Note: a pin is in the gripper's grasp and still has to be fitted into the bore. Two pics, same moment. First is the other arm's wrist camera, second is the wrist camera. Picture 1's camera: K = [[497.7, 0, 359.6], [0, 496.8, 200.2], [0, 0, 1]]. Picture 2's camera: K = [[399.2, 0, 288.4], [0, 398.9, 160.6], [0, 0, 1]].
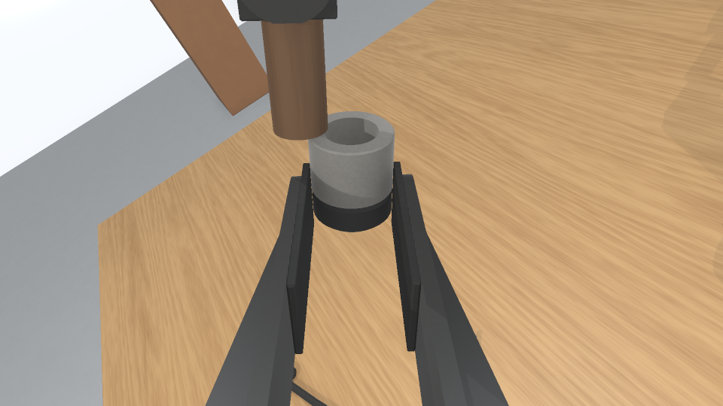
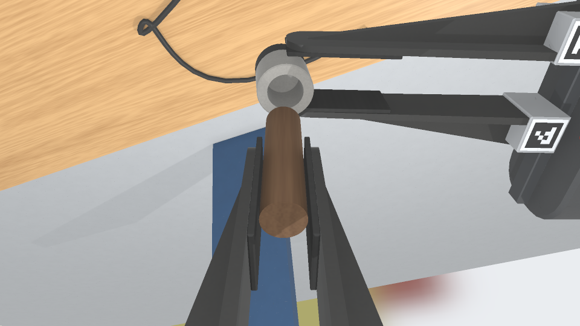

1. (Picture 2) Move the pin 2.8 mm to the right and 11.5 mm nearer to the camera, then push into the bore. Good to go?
Not yet. Swing the pin's tail end 5° to the right, pivoting on its tip. Then make that move, and slide it straight in.
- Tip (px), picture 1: (300, 128)
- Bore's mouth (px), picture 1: (351, 130)
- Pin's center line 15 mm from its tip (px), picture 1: (295, 65)
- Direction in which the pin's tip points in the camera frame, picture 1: [0.01, 0.84, 0.54]
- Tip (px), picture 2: (283, 122)
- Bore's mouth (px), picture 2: (285, 92)
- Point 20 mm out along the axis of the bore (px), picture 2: (291, 118)
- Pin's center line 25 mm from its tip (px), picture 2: (283, 159)
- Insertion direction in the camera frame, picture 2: [-0.09, -0.56, 0.83]
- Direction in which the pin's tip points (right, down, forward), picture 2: [-0.01, -0.56, 0.83]
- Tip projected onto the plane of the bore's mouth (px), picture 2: (283, 121)
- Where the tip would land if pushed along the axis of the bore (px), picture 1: (300, 130)
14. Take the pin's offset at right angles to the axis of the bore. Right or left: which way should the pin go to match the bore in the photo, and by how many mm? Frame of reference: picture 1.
Right, 11.8 mm
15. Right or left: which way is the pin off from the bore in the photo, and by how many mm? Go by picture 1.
Left, 11.8 mm
